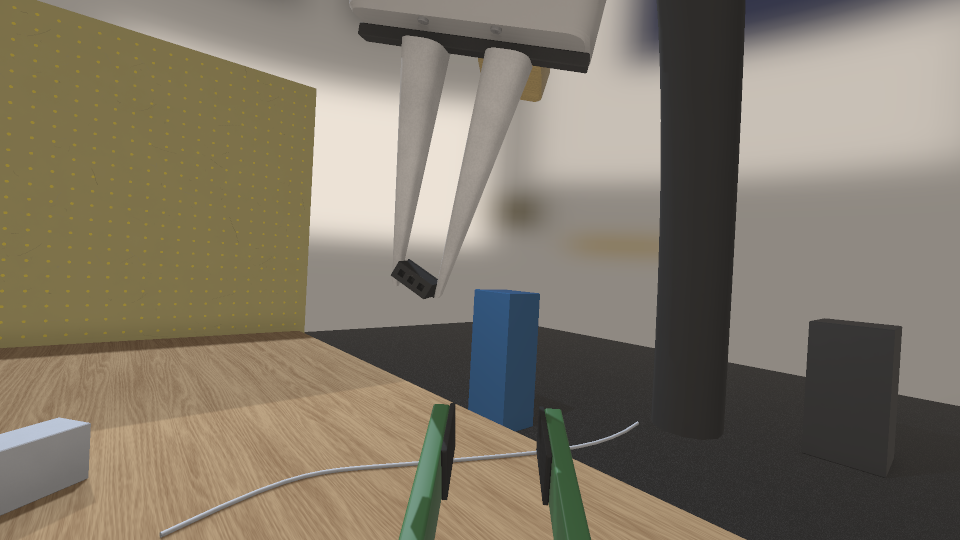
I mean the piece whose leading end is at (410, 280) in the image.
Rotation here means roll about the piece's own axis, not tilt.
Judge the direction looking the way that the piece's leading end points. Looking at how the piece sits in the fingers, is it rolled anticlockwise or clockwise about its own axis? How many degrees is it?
19 degrees anticlockwise
